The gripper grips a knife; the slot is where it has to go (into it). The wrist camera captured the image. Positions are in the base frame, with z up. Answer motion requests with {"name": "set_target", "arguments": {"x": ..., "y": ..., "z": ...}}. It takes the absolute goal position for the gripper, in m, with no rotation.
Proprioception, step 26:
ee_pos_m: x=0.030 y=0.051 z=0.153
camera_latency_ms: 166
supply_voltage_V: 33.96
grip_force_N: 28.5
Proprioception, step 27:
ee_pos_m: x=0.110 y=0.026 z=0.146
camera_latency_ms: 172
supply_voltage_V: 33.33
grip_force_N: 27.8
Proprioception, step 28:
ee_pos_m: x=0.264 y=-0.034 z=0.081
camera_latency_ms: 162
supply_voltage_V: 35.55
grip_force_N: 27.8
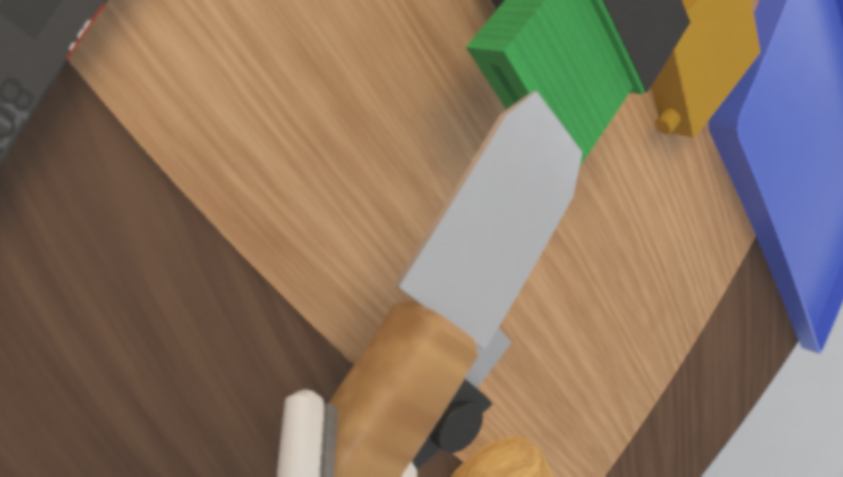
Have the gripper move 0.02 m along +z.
{"name": "set_target", "arguments": {"x": 0.264, "y": -0.034, "z": 0.101}}

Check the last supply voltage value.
35.55 V

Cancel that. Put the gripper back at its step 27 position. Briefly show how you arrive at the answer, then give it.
Now at x=0.264 y=-0.034 z=0.081
Move by x=-0.154 y=0.060 z=0.065
x: 0.264 - 0.154 = 0.110
y: -0.034 + 0.060 = 0.026
z: 0.081 + 0.065 = 0.146
So: {"name": "set_target", "arguments": {"x": 0.110, "y": 0.026, "z": 0.146}}
